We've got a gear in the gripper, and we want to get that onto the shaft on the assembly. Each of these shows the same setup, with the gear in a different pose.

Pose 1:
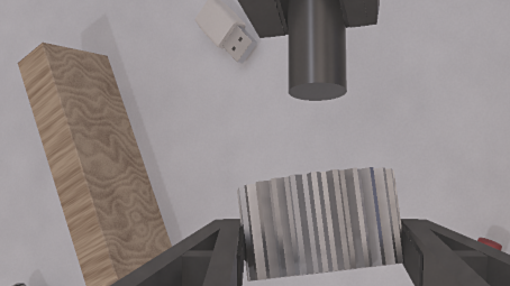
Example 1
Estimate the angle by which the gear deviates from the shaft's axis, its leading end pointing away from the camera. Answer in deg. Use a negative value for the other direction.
-6
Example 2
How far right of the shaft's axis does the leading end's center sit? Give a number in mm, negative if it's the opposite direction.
-0.6
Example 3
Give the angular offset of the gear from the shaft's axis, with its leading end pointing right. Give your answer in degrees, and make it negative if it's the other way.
-6
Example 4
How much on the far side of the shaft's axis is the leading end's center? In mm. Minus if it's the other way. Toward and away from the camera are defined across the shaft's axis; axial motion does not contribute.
8.4
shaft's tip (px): (317, 91)
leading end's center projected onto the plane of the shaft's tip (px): (314, 108)
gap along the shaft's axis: 12.4 mm

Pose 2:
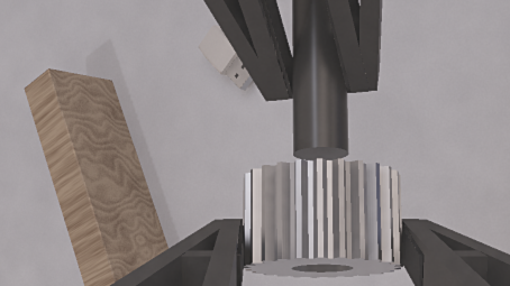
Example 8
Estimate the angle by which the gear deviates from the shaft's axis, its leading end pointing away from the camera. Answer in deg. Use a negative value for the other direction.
0
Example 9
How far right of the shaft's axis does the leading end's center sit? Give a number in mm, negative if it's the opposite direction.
0.0
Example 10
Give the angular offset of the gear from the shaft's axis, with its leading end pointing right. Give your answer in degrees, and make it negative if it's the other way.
0
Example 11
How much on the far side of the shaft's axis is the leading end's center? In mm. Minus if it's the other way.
0.0
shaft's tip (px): (320, 154)
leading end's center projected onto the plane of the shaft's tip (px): (320, 154)
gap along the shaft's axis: 4.0 mm

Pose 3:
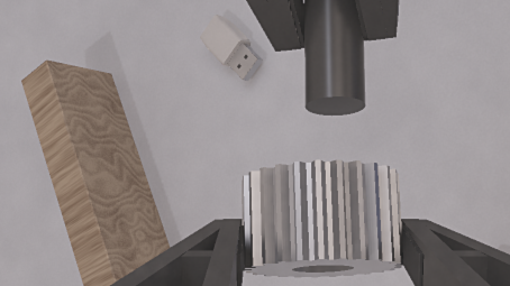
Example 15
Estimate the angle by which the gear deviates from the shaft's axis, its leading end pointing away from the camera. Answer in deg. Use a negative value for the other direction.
-2
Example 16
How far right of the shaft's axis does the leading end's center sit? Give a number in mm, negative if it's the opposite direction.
-2.7
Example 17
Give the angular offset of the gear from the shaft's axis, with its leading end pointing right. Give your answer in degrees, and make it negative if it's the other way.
-1
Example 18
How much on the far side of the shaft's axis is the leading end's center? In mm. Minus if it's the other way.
12.3
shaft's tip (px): (335, 106)
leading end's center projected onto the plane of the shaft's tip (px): (318, 130)
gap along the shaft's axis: 8.1 mm

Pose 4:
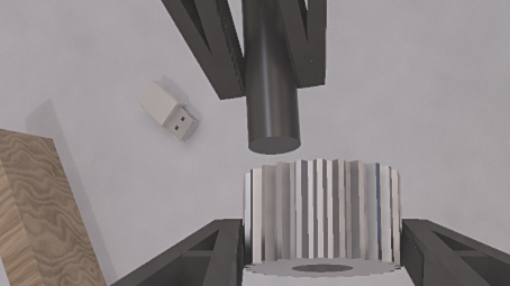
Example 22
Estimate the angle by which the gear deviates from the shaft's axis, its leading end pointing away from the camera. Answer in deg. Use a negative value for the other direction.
-5
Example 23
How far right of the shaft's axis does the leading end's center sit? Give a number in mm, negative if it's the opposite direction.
7.5
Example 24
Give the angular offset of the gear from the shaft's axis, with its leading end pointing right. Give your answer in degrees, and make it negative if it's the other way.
3
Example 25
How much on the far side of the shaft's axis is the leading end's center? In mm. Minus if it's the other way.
-6.1
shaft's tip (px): (274, 145)
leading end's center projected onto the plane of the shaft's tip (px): (317, 130)
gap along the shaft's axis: 8.4 mm
